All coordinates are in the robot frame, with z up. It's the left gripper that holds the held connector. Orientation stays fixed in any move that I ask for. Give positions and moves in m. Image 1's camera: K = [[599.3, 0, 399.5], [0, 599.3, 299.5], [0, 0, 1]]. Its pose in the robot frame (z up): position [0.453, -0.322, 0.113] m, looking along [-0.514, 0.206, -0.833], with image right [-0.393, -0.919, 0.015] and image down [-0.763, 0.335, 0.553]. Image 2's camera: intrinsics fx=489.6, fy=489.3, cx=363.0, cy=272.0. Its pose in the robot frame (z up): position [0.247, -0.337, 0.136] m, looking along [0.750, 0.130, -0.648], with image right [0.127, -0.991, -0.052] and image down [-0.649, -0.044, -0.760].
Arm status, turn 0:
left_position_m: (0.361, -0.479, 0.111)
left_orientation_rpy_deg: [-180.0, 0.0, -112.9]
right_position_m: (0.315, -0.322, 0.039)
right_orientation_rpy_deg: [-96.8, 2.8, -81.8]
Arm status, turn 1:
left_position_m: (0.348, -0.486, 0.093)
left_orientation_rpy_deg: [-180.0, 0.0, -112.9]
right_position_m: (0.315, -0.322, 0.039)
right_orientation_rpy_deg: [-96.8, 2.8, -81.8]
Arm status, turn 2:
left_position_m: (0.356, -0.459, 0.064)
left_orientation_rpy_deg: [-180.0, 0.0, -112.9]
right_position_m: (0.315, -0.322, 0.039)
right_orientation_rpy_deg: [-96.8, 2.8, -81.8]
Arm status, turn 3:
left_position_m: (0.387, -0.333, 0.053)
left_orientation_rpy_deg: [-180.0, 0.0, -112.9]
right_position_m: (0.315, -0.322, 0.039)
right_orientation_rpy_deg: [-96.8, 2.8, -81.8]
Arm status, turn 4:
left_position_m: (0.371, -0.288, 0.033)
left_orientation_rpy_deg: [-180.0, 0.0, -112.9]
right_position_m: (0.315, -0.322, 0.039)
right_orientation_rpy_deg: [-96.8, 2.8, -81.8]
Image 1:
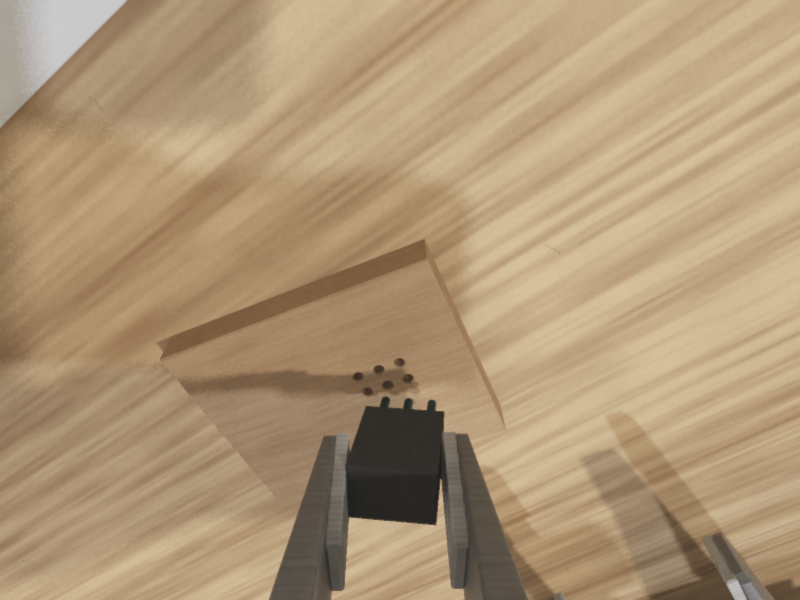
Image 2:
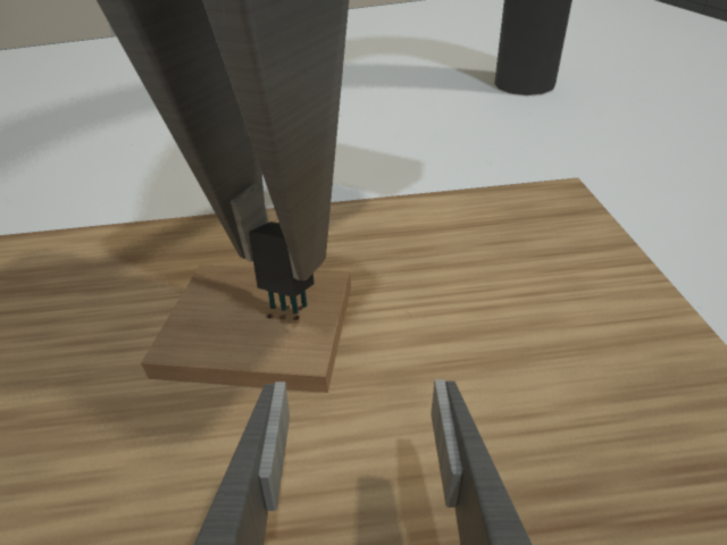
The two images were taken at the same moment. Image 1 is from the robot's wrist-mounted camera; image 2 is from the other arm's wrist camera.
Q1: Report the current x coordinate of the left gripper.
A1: 0.371
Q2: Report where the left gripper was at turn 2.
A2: (0.356, -0.459, 0.064)
